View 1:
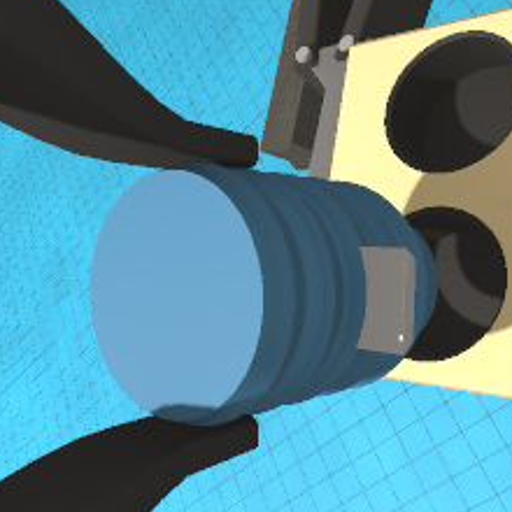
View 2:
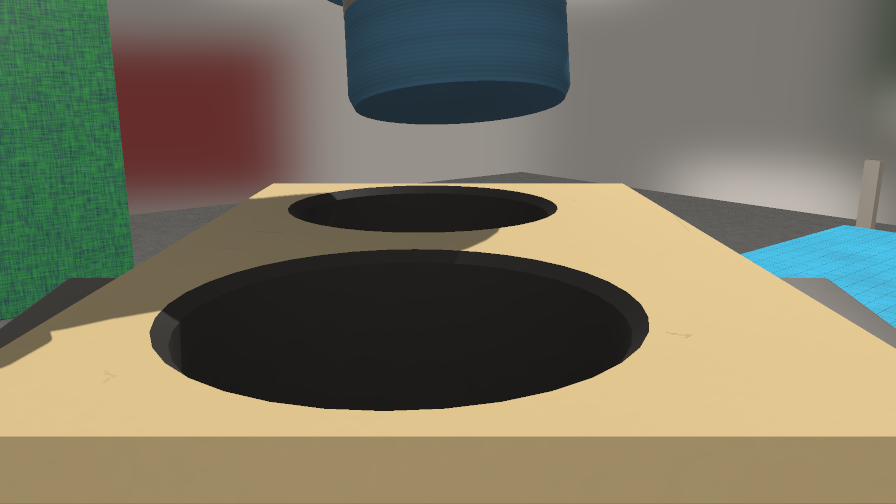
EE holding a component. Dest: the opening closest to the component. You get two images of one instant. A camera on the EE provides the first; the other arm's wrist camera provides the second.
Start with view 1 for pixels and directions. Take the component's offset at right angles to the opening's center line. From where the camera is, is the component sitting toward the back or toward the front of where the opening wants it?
back

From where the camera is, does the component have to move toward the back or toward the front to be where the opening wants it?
front

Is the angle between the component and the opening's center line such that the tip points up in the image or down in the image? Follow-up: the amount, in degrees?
11.9° up

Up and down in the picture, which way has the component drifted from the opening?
Down

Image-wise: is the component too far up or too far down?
Too far down

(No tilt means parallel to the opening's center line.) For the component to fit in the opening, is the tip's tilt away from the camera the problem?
Yes

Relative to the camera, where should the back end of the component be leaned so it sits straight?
Away from the camera
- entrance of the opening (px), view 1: [428, 282]
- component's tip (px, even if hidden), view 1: [376, 281]
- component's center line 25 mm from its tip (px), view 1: [304, 285]
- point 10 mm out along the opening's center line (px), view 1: [403, 272]
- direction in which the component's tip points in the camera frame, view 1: [0.68, 0.01, 0.73]
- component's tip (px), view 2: [459, 105]
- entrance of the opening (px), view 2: [423, 204]
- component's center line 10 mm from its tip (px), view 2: [455, 25]
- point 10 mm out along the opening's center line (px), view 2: [422, 123]
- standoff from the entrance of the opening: 12 mm
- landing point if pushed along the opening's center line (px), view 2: [459, 201]
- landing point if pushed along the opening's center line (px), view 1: [407, 293]
